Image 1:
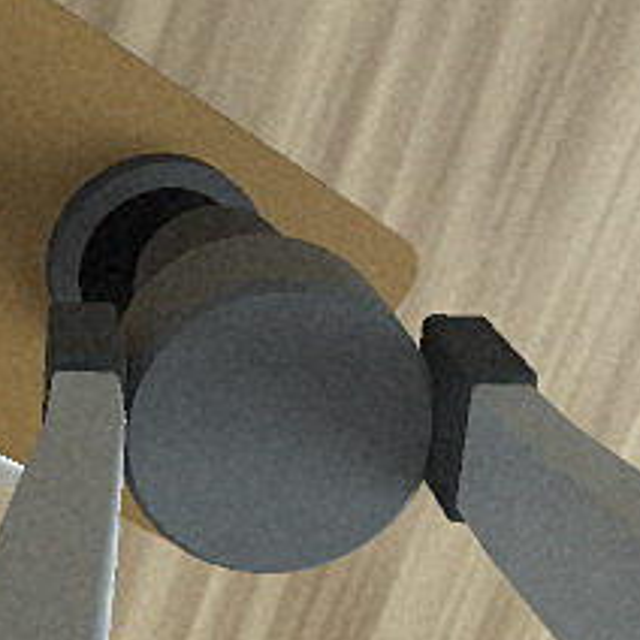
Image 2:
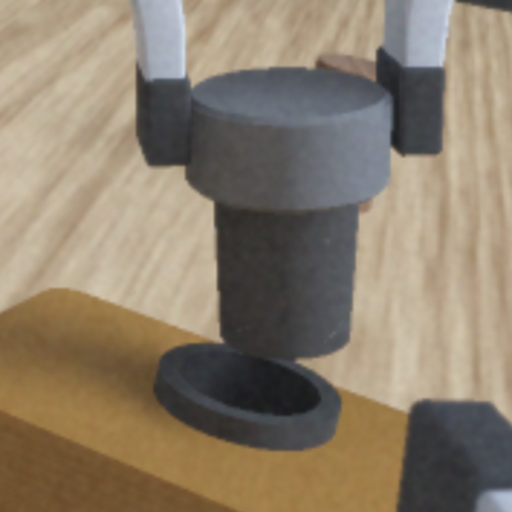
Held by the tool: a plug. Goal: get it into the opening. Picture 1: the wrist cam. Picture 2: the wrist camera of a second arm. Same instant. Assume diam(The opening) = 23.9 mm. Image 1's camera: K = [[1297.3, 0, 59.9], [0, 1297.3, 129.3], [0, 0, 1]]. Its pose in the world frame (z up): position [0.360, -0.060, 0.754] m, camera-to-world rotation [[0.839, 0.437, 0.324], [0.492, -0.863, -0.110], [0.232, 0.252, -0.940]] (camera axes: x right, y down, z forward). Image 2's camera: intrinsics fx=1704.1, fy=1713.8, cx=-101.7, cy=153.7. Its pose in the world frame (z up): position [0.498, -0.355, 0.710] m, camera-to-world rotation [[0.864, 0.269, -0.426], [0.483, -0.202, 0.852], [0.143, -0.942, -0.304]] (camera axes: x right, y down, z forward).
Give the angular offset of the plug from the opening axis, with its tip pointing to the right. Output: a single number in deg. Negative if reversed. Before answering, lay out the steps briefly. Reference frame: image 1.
Tip at (216, 283)
30 mm back along its center line: (258, 383)
If it were straight, that would be at (311, 384)
The difference has a component of 51.2 px to the left
At about 8.65 px/mm, that's 51.2 / 8.65 = 5.9 mm
Its rear end leans asin(5.9 / 30) = 11° that way, so its tip points to the right
Answer: 11
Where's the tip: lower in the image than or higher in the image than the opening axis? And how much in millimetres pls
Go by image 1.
1.1 mm higher
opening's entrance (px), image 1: (163, 270)
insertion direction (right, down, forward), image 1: [-0.23, -0.25, 0.94]
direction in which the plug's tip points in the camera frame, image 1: [-0.04, -0.24, 0.97]
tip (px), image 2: (284, 333)
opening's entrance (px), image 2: (249, 382)
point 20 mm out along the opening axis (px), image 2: (274, 272)
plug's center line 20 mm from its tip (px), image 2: (285, 220)
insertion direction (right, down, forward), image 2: [-0.14, 0.94, 0.30]
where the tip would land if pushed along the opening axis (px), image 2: (273, 382)
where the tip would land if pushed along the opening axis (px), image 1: (193, 260)
